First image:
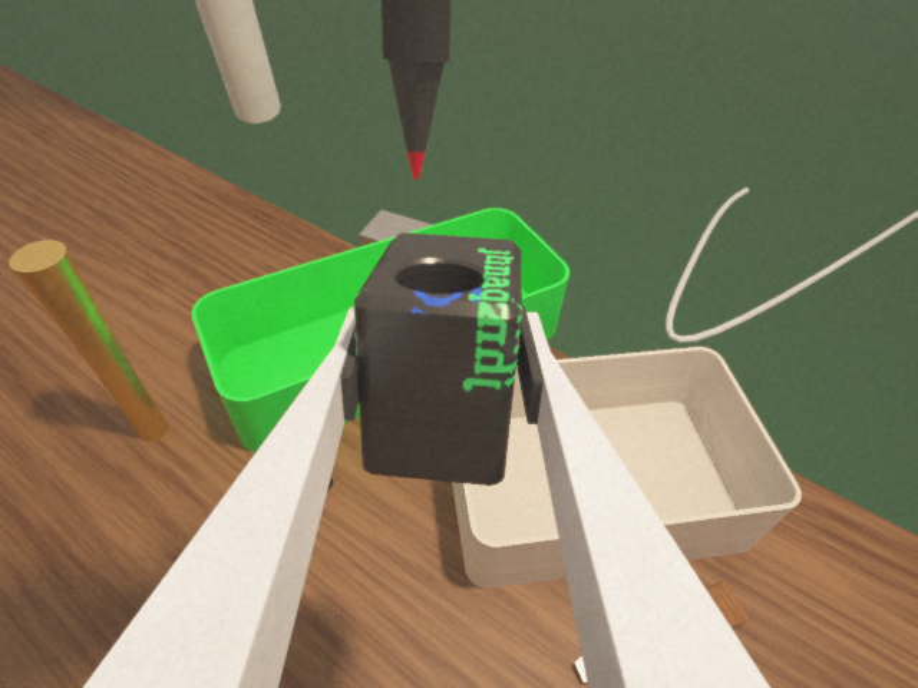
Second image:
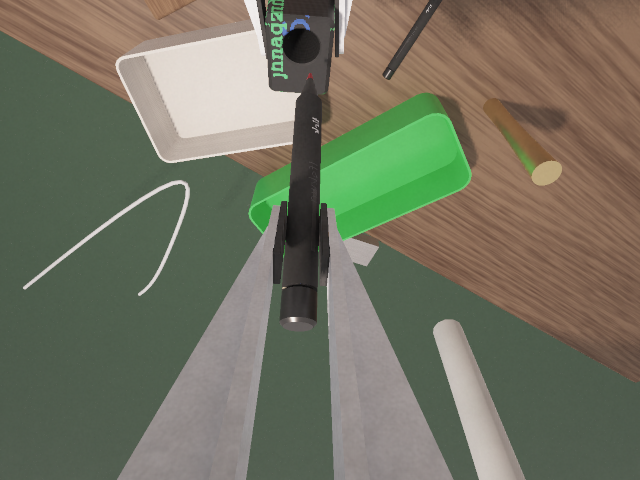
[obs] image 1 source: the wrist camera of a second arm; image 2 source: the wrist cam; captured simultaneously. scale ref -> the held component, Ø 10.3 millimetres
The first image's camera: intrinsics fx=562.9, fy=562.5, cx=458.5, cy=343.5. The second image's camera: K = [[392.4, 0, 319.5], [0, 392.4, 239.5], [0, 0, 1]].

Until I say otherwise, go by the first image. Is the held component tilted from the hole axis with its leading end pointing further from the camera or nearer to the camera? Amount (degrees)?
0 degrees
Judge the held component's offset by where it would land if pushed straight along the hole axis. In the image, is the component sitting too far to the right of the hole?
No
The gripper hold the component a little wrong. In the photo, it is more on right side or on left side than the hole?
Left side
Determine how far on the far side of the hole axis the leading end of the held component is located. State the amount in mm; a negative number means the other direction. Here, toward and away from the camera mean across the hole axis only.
0.6
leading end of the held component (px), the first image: [415, 178]
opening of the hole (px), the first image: [440, 274]
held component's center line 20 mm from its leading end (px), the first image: [416, 45]
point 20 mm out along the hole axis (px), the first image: [443, 162]
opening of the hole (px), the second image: [301, 47]
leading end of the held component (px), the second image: [310, 73]
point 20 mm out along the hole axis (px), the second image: [299, 77]
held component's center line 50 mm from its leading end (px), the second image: [305, 167]
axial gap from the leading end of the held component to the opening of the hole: 17.0 mm
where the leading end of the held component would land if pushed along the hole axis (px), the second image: [311, 48]
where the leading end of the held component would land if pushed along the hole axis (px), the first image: [415, 272]
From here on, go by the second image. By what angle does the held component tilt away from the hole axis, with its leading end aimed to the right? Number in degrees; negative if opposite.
0
